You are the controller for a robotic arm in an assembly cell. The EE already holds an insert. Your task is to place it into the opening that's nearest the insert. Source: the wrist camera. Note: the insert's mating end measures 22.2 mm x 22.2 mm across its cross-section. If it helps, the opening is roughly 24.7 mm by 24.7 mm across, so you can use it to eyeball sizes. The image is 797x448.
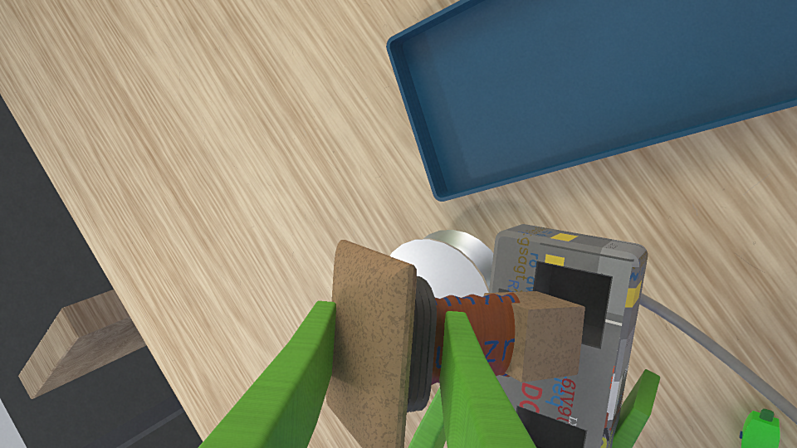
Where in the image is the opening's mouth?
(568, 303)
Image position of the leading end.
(557, 330)
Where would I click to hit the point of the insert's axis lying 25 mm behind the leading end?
(497, 335)
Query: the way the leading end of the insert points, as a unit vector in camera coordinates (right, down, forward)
[0.89, 0.02, 0.45]
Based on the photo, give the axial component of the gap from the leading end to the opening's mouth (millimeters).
9.2 mm
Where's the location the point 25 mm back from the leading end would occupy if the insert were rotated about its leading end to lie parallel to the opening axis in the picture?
(534, 354)
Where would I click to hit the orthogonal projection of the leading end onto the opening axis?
(560, 310)
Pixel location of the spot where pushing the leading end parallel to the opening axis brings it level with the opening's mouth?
(565, 323)
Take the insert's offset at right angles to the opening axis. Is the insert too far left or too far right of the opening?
left
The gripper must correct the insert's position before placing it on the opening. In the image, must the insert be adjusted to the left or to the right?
To the right
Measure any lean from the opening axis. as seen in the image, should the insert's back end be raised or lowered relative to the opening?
it should be lowered.
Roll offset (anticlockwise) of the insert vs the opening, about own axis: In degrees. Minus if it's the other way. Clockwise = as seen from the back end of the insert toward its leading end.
5
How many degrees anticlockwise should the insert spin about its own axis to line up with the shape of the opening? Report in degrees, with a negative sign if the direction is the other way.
-5
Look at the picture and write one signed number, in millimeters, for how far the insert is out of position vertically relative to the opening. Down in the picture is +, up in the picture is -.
+7.1 mm
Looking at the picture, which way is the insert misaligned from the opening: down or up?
Down
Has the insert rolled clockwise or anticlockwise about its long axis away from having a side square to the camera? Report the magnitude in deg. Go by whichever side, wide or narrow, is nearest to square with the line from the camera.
Clockwise, 19 deg
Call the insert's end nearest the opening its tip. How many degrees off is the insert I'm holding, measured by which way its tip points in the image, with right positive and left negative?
31°
